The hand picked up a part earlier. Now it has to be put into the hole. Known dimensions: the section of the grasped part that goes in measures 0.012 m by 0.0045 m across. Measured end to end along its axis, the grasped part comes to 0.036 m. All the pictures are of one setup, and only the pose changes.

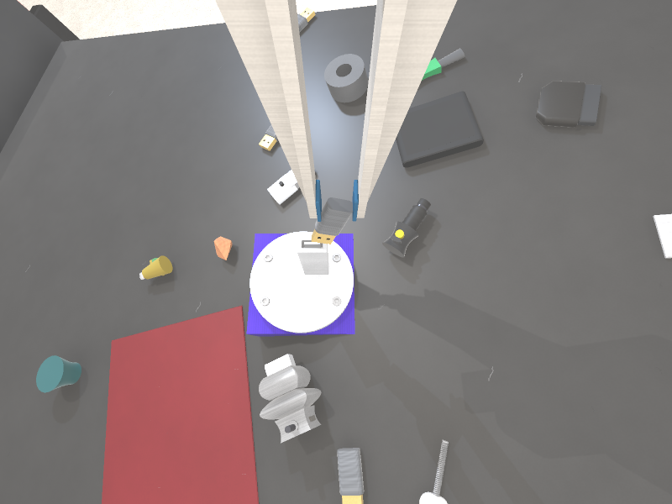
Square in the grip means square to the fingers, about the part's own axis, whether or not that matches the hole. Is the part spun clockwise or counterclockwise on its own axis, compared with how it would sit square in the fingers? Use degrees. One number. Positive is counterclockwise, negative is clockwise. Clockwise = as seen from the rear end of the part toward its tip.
2
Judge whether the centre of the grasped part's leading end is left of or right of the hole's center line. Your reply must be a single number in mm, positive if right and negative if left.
5.8
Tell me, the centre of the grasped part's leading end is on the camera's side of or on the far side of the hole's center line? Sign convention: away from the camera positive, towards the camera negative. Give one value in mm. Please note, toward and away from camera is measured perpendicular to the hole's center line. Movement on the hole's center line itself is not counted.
0.8
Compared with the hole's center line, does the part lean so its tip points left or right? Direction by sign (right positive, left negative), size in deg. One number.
-20
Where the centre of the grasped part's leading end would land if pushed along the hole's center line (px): [321, 241]
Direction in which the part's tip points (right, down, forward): [-0.31, 0.47, 0.83]

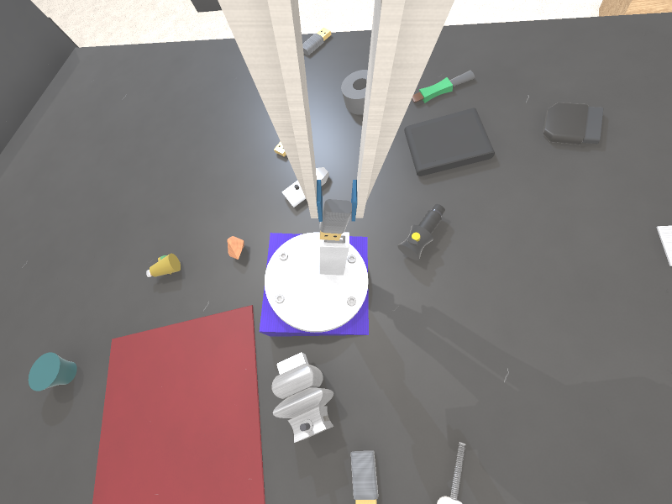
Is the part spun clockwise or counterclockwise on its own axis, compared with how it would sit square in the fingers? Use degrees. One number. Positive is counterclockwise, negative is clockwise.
0
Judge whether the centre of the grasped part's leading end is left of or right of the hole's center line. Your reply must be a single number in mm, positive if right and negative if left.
-3.4
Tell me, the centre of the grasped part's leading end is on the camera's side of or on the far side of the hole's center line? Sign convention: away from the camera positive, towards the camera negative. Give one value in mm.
0.1
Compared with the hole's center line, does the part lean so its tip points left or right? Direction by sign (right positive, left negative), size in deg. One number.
-6
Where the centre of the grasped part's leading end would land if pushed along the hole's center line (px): [329, 238]
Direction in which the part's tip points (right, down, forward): [-0.15, 0.39, 0.91]

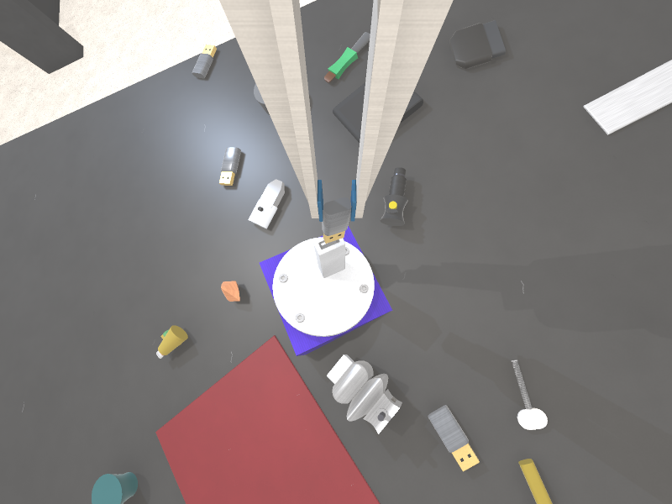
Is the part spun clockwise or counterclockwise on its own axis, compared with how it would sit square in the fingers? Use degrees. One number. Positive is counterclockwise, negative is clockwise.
22
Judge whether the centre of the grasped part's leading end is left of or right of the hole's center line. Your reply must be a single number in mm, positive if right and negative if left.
2.9
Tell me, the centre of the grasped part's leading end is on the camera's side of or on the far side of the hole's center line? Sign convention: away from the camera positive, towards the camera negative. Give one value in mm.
0.0
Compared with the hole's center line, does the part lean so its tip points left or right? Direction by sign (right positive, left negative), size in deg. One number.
-5
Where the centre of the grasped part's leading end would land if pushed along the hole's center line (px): [333, 241]
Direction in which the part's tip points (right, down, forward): [-0.07, 0.41, 0.91]

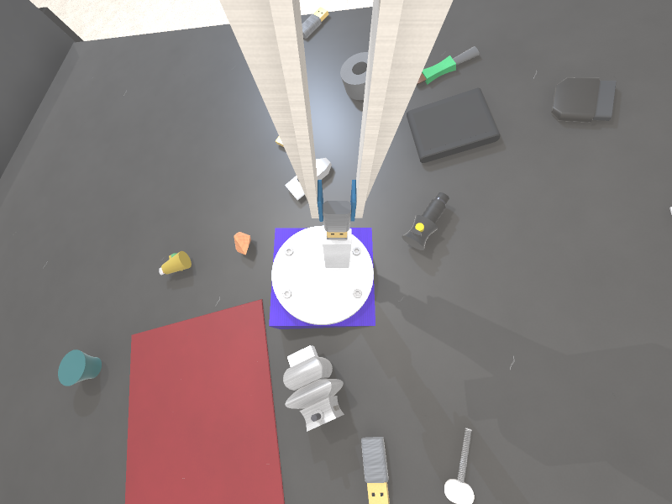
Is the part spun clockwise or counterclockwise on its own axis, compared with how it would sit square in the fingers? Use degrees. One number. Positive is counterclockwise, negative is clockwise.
0
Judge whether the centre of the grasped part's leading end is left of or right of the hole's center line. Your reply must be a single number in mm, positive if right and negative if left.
0.0
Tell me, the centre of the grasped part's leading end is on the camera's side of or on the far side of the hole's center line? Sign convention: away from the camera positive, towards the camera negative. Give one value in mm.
0.0
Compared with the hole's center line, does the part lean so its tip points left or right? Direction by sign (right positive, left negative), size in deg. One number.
0
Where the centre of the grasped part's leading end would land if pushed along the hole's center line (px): [337, 236]
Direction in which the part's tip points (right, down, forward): [0.00, 0.33, 0.94]

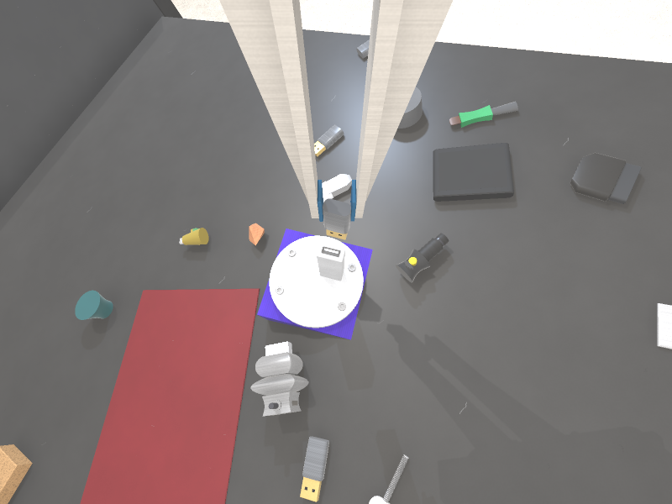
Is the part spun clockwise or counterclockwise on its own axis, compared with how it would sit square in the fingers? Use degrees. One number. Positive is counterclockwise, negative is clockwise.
-16
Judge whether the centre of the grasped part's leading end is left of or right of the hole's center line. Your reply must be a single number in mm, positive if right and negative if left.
4.2
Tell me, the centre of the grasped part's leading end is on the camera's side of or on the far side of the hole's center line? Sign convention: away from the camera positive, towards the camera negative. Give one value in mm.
2.3
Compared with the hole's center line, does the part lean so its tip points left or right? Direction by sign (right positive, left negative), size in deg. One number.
0
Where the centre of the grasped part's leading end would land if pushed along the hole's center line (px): [337, 248]
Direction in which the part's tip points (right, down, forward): [0.00, 0.33, 0.94]

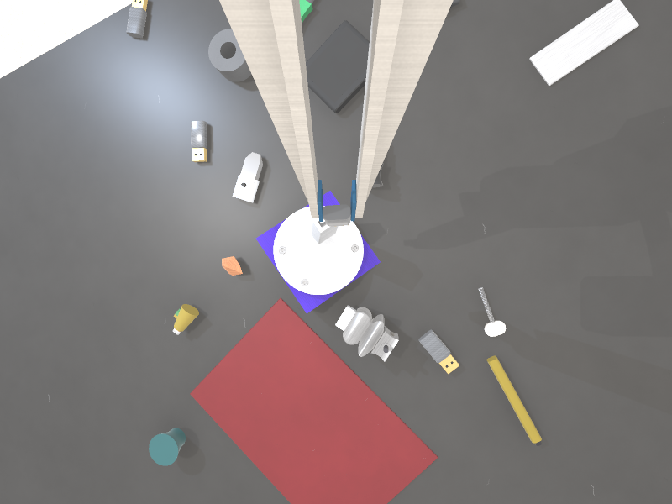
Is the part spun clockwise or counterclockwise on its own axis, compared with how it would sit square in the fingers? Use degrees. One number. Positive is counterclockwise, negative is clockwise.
3
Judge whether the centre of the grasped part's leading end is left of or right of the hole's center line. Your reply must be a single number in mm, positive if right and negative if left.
5.5
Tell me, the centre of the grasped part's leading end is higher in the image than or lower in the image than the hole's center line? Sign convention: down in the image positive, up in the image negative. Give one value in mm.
8.8
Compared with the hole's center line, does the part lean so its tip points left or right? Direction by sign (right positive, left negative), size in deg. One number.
7
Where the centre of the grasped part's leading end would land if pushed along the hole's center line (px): [334, 232]
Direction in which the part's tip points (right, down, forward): [0.04, 0.05, 1.00]

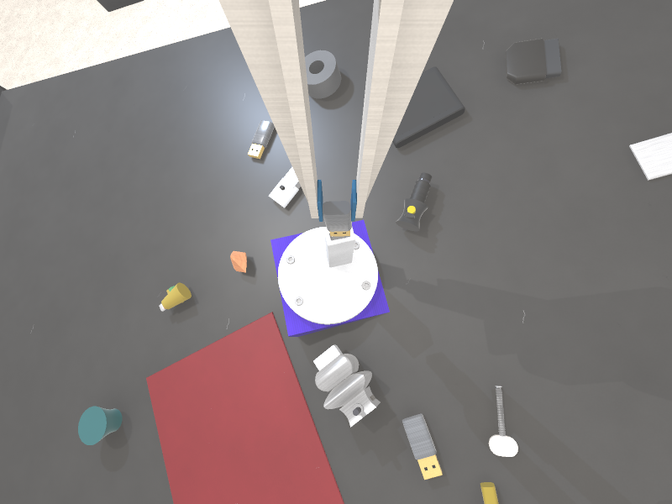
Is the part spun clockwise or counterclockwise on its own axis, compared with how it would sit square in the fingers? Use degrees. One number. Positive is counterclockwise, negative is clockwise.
0
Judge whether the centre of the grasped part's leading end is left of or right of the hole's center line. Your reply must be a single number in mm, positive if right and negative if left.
0.3
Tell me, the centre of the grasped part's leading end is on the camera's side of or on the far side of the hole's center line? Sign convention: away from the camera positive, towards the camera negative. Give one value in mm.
-1.4
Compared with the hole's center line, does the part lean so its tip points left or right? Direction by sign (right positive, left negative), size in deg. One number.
4
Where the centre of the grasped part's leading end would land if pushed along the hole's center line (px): [340, 237]
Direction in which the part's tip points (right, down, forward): [0.07, 0.30, 0.95]

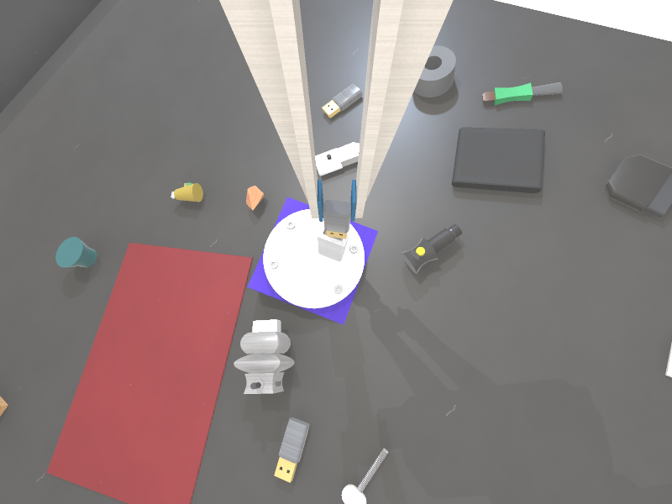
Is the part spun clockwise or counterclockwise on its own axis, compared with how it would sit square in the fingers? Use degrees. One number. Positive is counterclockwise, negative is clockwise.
-9
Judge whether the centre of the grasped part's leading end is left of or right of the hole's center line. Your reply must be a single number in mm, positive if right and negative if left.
2.0
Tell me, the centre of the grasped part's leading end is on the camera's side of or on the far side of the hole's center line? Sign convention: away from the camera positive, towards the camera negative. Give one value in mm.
-0.4
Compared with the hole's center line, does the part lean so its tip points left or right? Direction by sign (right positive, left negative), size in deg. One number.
3
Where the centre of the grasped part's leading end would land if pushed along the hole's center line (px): [336, 234]
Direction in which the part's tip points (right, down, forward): [0.00, 0.33, 0.94]
